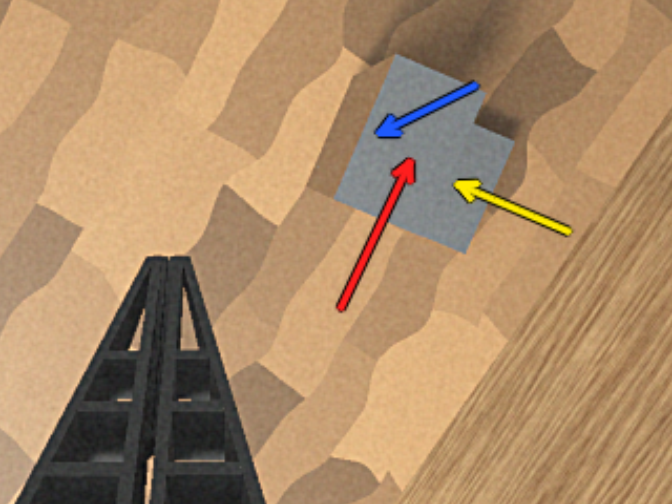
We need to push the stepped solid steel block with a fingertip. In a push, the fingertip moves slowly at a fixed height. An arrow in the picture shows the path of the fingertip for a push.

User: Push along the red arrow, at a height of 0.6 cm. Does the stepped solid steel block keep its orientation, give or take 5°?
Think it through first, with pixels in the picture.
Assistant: The push goes from (340, 307) to (410, 162).
In the picture, it goes mostly up.
The center of mass is at (392, 151). Projected to the push's height, it's at (377, 150).
The push's line passes right of the center of mass.
Pushing up, right of the center of mass, turns it counterclockwise.
Answer: No
